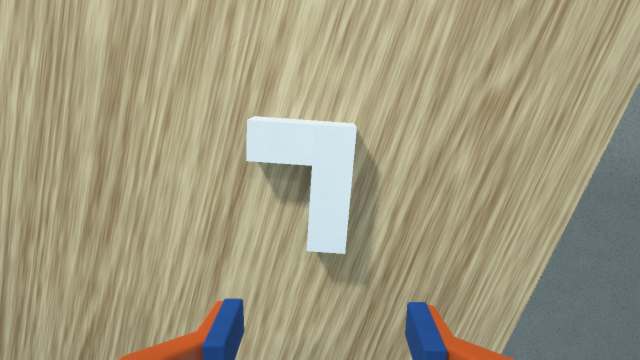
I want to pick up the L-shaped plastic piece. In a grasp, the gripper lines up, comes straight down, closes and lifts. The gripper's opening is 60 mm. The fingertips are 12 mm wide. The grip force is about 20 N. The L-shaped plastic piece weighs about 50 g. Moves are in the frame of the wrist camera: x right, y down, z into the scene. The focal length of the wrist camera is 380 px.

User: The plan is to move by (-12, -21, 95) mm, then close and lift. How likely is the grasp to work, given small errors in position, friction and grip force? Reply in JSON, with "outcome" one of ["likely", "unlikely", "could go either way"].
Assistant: {"outcome": "likely"}

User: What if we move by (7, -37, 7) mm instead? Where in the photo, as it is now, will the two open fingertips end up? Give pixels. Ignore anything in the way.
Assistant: (266, 214) and (419, 217)

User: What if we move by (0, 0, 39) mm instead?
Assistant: (260, 285) and (387, 287)
